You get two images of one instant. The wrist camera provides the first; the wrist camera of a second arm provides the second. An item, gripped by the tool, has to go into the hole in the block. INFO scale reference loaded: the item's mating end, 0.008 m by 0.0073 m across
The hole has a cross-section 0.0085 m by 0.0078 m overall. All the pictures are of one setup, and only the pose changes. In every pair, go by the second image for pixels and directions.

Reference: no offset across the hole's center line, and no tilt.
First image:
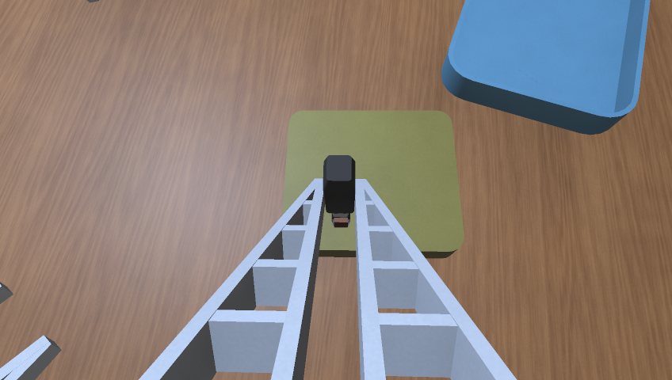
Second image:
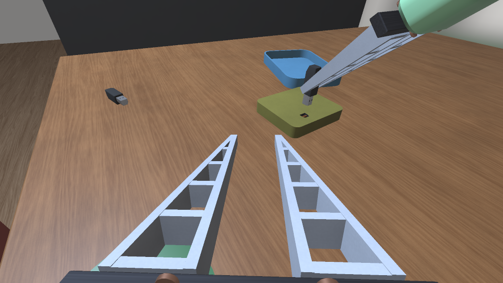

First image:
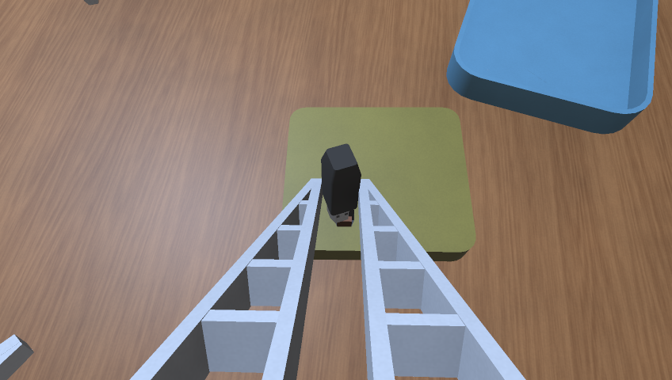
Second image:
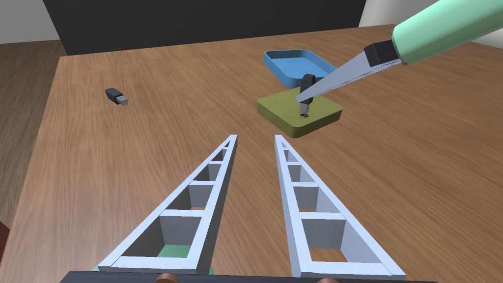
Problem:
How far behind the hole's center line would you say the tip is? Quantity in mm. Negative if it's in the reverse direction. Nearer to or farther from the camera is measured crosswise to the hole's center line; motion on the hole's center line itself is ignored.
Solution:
-1.8

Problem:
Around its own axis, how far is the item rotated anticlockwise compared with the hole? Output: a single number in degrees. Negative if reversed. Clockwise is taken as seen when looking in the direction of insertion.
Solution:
20.9

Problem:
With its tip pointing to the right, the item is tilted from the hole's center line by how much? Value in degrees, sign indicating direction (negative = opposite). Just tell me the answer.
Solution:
3.1
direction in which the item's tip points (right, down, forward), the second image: [-0.01, 0.84, 0.54]

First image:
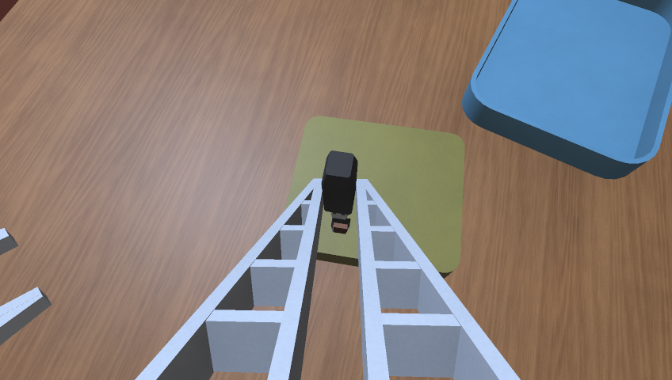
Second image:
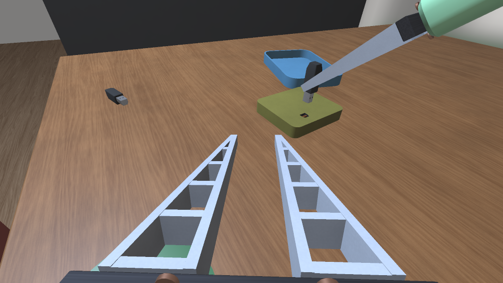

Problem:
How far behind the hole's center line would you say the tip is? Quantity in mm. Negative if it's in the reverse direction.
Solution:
0.0

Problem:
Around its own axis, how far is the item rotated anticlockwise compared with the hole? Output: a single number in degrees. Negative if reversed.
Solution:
0.0

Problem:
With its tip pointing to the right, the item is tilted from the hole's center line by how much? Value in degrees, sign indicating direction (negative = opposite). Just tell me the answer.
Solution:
0.2
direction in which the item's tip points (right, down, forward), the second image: [-0.04, 0.79, 0.61]

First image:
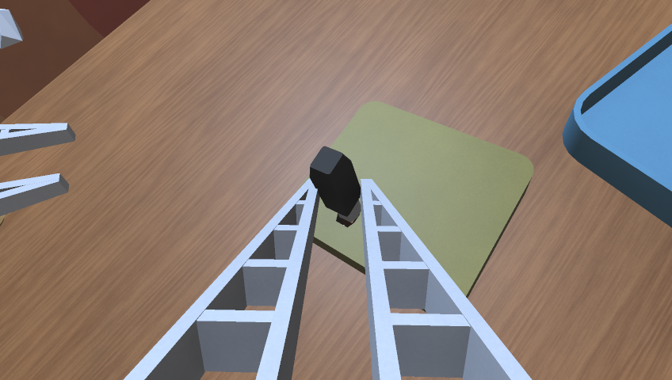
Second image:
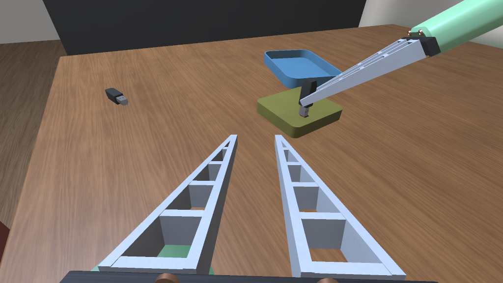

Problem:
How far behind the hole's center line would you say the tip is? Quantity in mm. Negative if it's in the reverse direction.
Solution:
1.4

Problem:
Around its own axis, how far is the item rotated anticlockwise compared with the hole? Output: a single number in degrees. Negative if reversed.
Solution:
3.5

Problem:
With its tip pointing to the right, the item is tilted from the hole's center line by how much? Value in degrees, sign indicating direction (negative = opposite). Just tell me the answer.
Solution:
0.0
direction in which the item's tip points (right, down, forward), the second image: [-0.04, 0.79, 0.62]

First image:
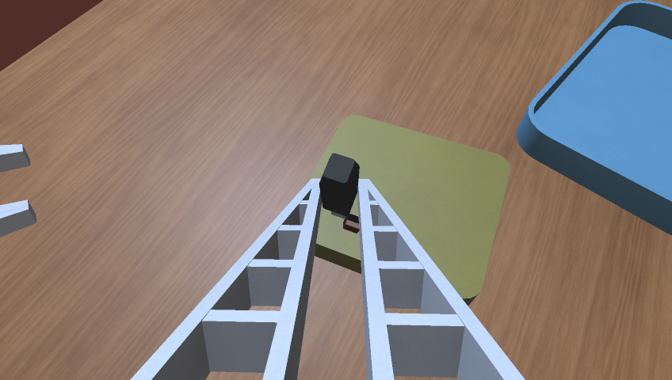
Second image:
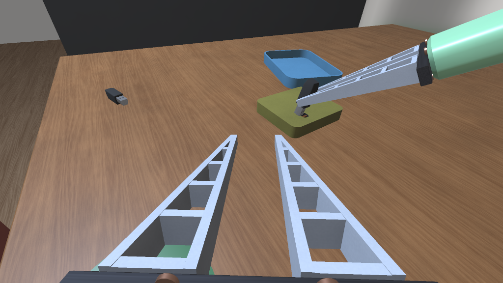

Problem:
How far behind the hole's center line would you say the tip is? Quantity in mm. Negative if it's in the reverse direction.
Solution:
-3.5

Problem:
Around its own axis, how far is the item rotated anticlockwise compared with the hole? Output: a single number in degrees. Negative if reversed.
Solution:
2.5

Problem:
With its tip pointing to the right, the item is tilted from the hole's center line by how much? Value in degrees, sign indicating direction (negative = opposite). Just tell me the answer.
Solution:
-11.2
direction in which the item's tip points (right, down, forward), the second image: [-0.22, 0.71, 0.67]
